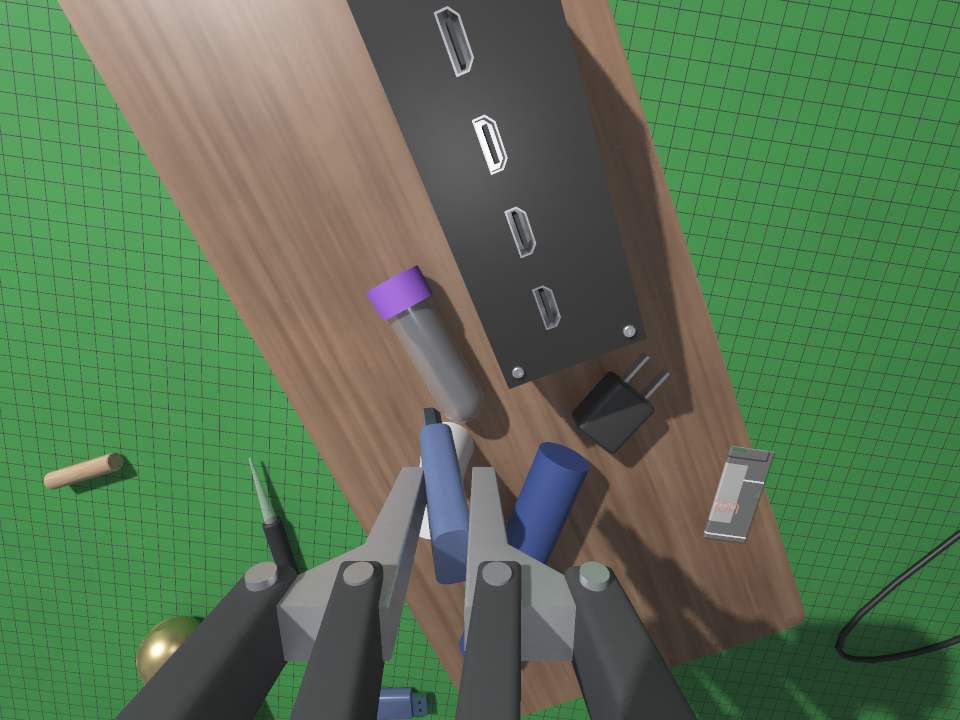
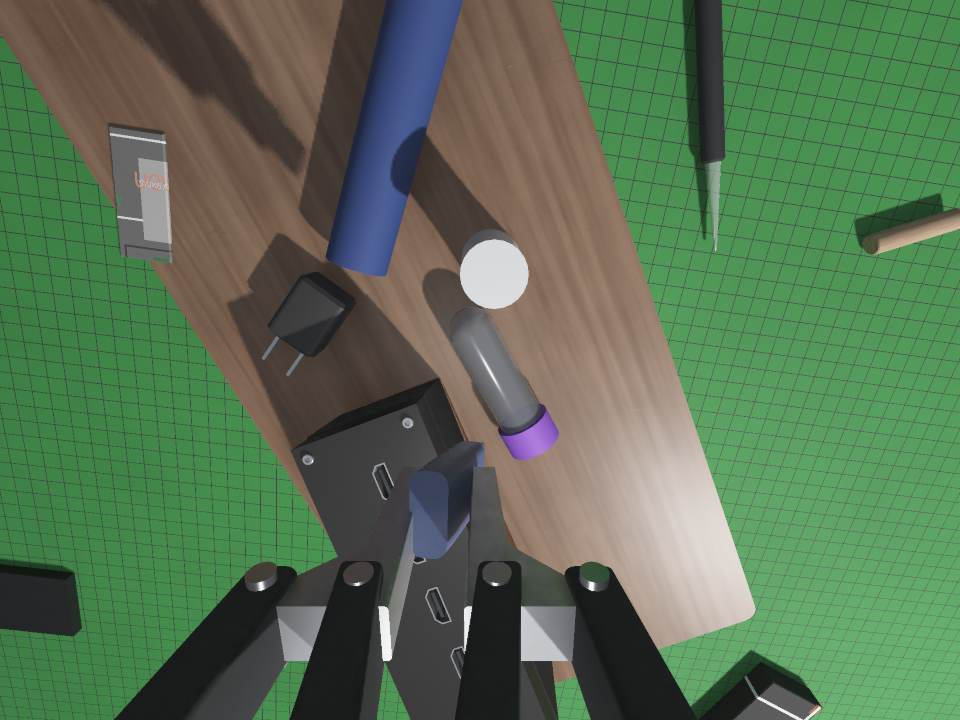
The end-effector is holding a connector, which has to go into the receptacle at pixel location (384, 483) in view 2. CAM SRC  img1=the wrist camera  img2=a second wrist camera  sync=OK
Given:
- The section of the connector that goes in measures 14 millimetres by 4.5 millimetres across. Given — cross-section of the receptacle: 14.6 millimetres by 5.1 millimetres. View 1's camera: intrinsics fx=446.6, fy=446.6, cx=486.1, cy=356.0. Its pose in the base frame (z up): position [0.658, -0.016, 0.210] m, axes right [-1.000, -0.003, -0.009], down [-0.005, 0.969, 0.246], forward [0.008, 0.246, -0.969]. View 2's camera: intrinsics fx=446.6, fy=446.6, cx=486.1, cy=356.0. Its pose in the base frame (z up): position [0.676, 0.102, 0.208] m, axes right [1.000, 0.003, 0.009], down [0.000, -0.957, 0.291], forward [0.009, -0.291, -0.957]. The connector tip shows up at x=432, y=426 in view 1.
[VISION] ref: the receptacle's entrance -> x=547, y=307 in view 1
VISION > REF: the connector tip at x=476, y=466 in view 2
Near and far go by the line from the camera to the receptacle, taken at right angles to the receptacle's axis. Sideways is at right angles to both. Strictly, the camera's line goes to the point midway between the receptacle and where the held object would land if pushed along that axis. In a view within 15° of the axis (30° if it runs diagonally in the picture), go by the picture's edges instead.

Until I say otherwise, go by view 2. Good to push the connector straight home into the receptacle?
No. Tilt the connector's back end 11° to the right and 3° away from the viewer, pivoting on its leading end. Twist it 21° anticlockwise, as seen from its back end. Move the connector 24.7 mm to the left and 37.2 mm away from the viewer. Then guide it straight in.

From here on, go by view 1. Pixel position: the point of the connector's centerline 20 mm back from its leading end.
x=441, y=479

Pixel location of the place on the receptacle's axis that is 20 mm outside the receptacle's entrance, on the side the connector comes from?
x=559, y=327

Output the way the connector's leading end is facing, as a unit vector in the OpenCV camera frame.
[-0.21, -0.51, 0.83]

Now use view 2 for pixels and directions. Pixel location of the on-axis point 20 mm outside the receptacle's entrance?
x=368, y=507

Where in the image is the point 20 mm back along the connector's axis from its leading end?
x=458, y=484

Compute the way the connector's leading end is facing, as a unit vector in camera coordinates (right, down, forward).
[0.21, 0.01, 0.98]

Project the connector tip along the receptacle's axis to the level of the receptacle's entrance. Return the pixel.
x=484, y=428

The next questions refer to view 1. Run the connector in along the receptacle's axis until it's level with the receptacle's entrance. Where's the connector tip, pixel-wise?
x=438, y=368

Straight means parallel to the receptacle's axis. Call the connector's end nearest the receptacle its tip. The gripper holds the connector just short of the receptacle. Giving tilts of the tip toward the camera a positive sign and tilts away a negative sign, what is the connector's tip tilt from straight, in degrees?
+9°

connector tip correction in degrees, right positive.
7

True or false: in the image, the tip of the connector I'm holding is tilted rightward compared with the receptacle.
False

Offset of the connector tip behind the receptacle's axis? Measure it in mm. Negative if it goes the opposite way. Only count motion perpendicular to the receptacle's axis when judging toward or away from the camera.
+15.6
